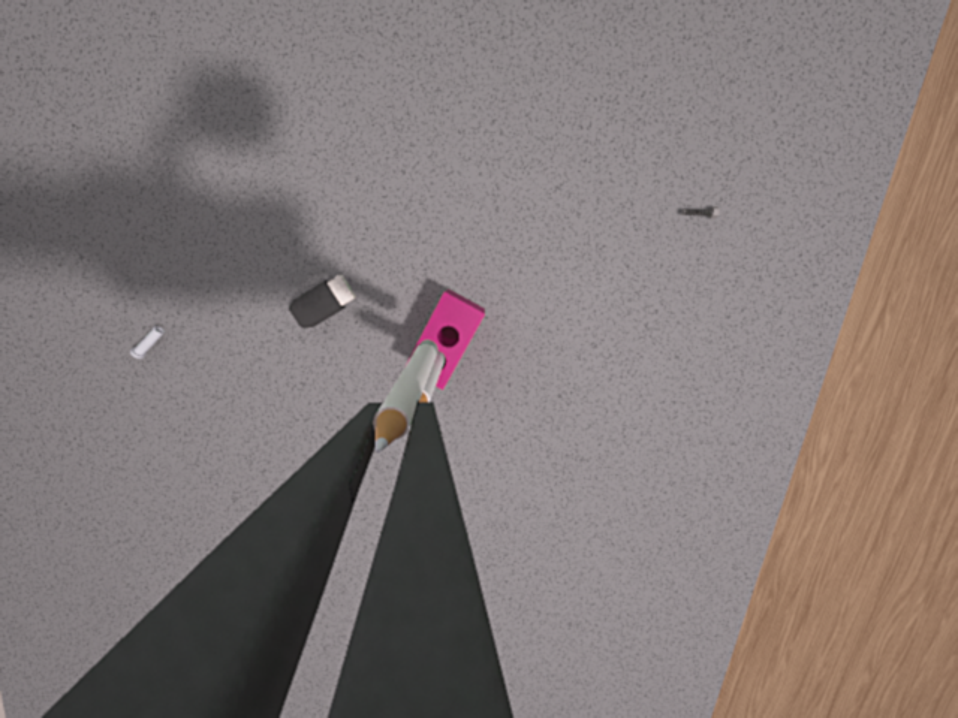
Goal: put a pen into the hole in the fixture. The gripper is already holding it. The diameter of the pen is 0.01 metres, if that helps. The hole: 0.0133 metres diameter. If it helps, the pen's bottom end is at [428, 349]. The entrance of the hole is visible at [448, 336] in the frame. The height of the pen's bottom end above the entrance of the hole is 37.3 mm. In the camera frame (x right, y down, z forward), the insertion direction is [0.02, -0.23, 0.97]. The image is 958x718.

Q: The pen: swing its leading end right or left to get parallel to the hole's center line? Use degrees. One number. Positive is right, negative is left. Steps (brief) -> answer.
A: Leading end at [428, 349]
50 mm back along its center line: [414, 377]
If it were straight, that would be at [411, 377]
The difference has a component of 2.7 px right
At about 2.62 px/mm, that's 2.7 / 2.62 = 1.0 mm
Its rear end leans asin(1.0 / 50) = 1° that way, so its leading end points left
Answer: 1
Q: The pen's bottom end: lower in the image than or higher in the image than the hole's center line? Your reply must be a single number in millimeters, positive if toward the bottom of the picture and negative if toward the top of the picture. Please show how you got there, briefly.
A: Leading end at [428, 349], hole at [448, 336]
Gap along the axis ≈ 37.3 mm
Pushed straight in, it lands at [436, 335]
Its miss has a component of 1.6 px toward the top of the picture
Scale that way ≈ 1.67 px/mm
Offset = 1.6 / 1.67 = 1.0 mm
Answer: -1.0
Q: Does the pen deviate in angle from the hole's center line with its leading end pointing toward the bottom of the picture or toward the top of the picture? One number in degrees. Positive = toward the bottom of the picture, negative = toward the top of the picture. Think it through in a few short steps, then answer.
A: Leading end at [428, 349]
50 mm back along its center line: [414, 377]
If it were straight, that would be at [411, 377]
The difference has a component of 0.1 px toward the top of the picture
At about 2.52 px/mm, that's 0.1 / 2.52 = 0.0 mm
Its rear end leans asin(0.0 / 50) = 0° that way
Answer: 0
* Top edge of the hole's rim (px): [448, 325]
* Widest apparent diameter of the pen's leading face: 16 px
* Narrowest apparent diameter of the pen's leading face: 15 px
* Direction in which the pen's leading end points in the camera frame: [0.00, -0.23, 0.97]
